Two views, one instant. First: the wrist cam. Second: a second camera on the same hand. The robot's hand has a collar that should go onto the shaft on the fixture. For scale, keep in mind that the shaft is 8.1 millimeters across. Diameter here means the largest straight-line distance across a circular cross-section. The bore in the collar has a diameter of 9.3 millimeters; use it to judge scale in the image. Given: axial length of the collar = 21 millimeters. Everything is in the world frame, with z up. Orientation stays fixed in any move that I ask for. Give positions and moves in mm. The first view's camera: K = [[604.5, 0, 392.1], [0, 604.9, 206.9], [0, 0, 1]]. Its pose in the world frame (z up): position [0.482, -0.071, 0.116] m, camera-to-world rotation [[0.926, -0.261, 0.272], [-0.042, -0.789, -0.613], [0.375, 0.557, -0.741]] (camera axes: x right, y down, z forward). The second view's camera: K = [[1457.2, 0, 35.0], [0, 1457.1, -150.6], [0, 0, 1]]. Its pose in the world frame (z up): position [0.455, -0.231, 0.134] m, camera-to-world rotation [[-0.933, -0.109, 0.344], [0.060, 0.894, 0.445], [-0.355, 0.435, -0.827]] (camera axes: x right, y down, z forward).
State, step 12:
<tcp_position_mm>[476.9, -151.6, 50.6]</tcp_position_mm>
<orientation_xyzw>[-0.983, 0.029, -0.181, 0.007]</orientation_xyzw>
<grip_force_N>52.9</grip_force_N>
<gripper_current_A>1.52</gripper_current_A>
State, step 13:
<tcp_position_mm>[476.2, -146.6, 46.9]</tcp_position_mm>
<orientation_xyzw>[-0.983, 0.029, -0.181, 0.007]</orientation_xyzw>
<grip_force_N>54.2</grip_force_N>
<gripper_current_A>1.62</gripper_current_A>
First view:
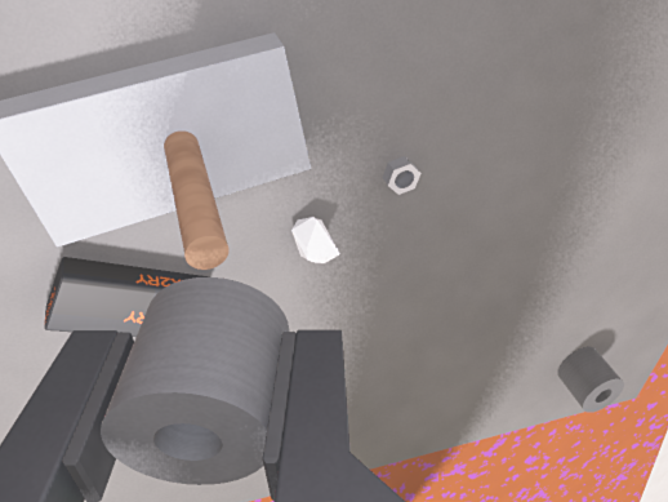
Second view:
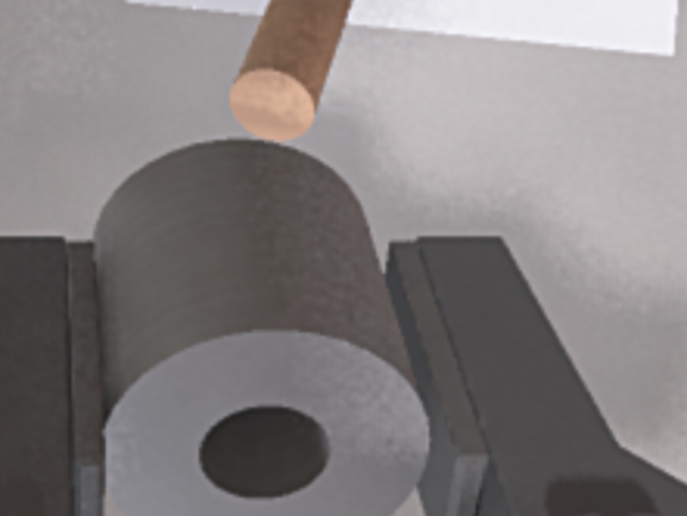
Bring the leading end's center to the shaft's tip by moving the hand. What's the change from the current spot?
[0.8, -0.3, -19.7]
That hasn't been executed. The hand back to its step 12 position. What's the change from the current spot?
[0.7, -5.0, 3.7]
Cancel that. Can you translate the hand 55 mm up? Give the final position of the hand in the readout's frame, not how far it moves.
[476.2, -146.6, 101.9]
